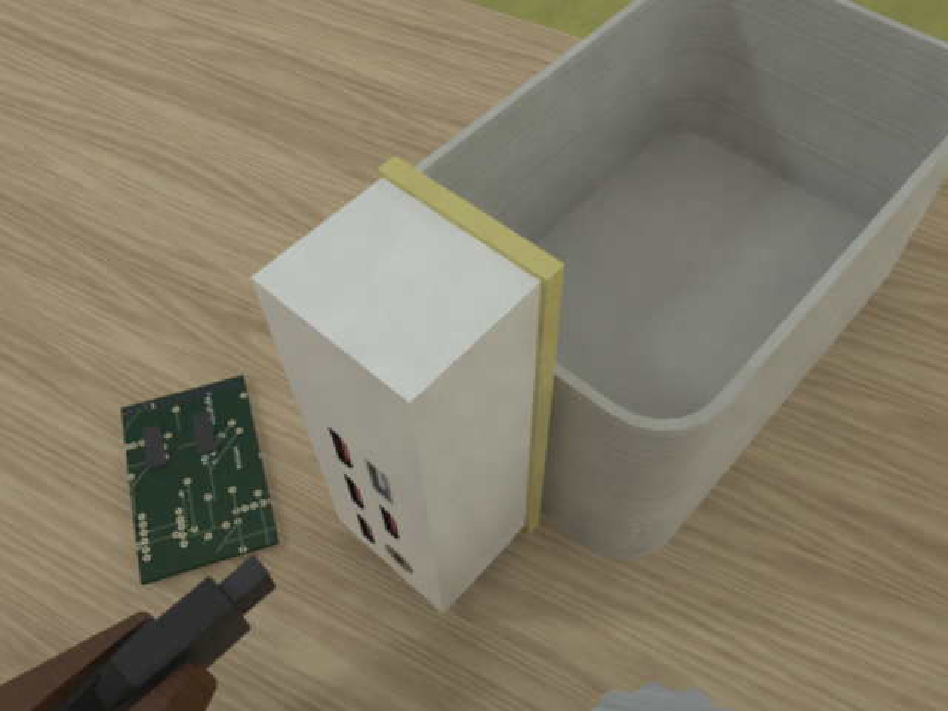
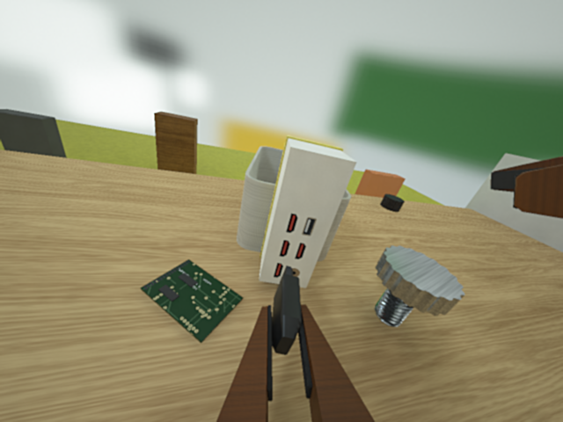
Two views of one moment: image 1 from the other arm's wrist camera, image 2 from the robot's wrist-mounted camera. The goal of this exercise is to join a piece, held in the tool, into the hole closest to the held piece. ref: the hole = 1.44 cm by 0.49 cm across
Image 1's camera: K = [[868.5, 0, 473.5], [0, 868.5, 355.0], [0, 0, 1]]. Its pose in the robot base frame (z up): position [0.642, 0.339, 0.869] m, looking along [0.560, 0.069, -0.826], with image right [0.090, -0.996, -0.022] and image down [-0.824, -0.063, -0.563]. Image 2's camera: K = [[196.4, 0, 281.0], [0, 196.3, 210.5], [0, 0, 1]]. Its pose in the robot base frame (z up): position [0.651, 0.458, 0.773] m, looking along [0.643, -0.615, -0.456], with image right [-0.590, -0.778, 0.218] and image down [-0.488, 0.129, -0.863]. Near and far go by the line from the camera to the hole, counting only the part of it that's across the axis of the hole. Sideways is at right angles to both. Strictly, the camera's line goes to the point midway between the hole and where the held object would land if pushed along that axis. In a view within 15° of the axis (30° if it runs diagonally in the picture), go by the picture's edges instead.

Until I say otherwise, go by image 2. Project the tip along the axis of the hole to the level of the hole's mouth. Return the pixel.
(285, 246)
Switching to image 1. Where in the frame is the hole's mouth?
(355, 493)
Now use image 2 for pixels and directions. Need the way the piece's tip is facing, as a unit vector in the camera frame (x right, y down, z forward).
[0.04, -0.46, 0.89]
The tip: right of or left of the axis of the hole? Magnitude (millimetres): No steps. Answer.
0 mm
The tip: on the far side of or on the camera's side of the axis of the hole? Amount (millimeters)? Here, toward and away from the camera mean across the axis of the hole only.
2 mm to the camera's side
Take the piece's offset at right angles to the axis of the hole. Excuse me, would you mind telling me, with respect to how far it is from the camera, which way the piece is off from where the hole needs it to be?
Too near the camera
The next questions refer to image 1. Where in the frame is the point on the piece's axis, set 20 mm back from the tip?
(187, 640)
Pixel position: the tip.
(266, 572)
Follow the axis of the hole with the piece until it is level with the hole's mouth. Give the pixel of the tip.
(353, 489)
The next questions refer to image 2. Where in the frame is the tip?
(286, 275)
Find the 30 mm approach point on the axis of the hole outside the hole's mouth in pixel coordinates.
(286, 283)
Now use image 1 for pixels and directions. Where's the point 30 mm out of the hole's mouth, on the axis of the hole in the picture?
(252, 591)
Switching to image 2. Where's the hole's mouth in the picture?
(284, 248)
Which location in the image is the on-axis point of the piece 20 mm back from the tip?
(285, 306)
